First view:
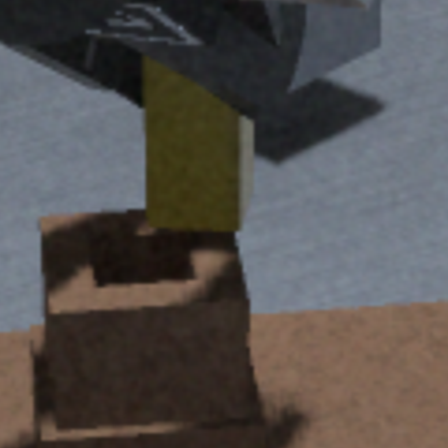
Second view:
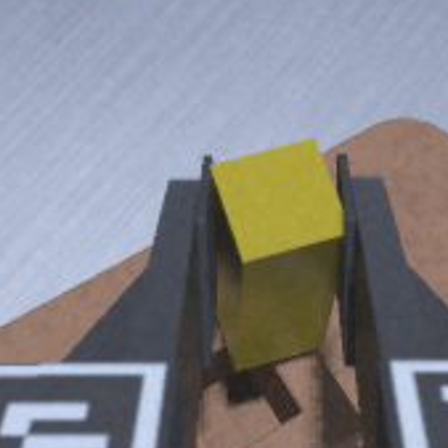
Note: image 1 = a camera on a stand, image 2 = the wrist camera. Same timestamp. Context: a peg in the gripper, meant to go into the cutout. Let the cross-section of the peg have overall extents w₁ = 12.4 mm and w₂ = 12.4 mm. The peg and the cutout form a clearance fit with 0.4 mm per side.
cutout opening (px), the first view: (141, 256)
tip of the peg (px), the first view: (200, 208)
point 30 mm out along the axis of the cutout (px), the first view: (137, 47)
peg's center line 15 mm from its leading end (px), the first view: (199, 103)
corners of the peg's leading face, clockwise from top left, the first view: (162, 186), (253, 189), (240, 231), (146, 227)
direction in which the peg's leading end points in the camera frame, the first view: [0.08, 0.81, 0.58]
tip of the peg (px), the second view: (265, 317)
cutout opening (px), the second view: (235, 394)
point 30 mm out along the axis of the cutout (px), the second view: (249, 320)
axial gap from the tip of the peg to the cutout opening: 3 mm
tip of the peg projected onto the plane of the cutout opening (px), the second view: (263, 324)
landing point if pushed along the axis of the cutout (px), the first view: (200, 228)
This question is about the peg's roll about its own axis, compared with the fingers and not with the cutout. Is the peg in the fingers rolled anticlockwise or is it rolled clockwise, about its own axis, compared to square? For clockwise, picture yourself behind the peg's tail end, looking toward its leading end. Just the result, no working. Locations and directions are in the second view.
anticlockwise
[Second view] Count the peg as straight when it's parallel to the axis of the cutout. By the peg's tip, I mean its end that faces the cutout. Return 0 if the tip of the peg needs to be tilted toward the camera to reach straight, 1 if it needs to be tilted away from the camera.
1
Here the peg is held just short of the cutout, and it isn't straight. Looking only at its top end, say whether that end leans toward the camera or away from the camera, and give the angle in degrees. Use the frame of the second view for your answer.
Away from the camera, 2.0°
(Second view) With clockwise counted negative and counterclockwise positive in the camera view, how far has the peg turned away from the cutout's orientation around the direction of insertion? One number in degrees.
-14.4°
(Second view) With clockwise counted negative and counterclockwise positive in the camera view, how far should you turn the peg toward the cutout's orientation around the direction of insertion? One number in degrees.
+14.4°
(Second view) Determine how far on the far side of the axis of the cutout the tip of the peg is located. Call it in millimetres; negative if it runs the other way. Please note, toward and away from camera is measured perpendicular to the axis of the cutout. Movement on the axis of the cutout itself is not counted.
10
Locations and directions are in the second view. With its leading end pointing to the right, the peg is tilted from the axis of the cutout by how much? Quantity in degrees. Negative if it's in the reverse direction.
1.9
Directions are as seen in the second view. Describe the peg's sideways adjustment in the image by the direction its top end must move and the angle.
Right, 1.9°
